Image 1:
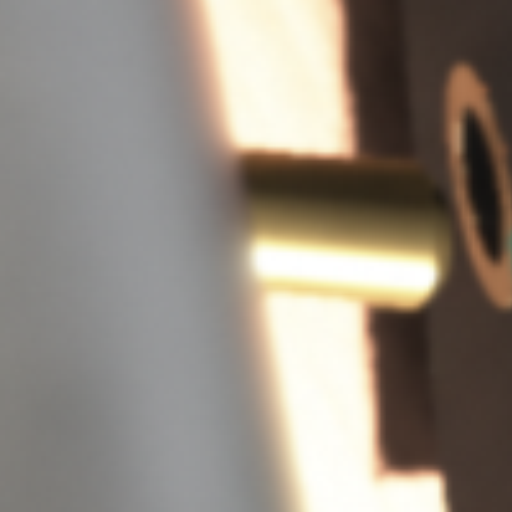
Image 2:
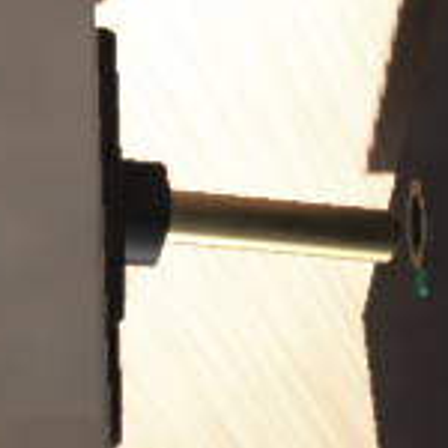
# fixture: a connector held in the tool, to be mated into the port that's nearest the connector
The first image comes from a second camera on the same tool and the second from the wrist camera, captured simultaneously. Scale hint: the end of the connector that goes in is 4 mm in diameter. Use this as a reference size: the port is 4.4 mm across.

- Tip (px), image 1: [435, 236]
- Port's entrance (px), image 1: [483, 184]
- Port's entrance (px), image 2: [416, 224]
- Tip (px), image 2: [394, 236]
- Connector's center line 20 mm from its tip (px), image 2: [129, 212]
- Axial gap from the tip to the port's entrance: 1 mm
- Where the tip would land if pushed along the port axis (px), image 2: [414, 236]
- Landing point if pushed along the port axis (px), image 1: [489, 231]
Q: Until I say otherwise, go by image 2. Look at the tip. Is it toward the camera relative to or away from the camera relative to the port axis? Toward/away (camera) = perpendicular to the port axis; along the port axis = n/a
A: Away
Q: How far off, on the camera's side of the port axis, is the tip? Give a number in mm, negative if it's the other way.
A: -1
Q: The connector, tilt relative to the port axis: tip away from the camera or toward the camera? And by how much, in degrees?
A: Away, 10°
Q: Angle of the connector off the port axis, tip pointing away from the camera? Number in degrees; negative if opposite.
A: 10
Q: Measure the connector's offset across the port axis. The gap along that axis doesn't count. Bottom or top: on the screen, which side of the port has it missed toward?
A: bottom
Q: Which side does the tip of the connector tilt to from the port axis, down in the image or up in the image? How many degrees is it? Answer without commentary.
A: Down, 6°
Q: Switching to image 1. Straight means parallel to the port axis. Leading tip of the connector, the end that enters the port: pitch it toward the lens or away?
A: Toward the lens
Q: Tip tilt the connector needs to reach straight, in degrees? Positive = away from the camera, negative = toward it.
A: -6°
